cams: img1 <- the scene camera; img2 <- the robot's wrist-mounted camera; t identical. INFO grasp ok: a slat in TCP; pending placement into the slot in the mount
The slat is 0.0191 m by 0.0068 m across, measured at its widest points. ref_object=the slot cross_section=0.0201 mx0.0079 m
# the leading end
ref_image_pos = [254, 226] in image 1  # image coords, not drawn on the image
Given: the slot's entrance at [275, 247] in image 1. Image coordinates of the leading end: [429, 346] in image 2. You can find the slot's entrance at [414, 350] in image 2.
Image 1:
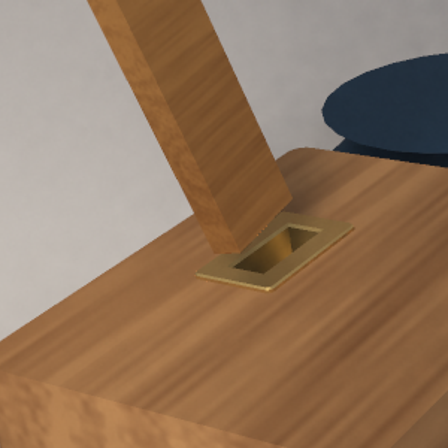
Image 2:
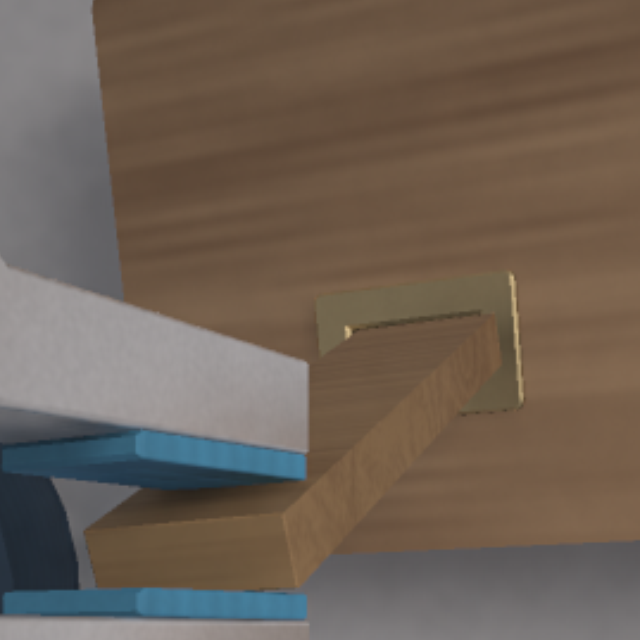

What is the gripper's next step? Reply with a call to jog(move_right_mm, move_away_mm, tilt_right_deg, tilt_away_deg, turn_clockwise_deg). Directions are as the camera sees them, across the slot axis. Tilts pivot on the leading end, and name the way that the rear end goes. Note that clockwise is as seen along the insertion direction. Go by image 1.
jog(3.6, 4.5, 16, 0, 0)
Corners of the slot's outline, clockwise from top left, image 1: [230, 265], [288, 224], [319, 230], [262, 272]
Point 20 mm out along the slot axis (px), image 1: [262, 155]
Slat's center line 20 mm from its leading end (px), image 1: [212, 138]
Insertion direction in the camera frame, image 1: [0.09, 0.86, 0.50]
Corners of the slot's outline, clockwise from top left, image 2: [349, 329], [478, 314], [482, 372], [354, 385]
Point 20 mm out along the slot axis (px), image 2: [348, 351]
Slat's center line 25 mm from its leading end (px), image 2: [381, 389]
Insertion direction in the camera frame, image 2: [0.45, -0.18, 0.88]
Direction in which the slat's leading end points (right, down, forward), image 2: [0.26, -0.39, 0.88]
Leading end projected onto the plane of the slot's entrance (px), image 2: [451, 346]
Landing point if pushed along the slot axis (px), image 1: [259, 259]
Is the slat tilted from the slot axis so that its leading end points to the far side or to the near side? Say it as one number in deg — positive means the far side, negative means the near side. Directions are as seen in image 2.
11
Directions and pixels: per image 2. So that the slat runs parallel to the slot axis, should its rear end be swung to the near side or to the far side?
Far side
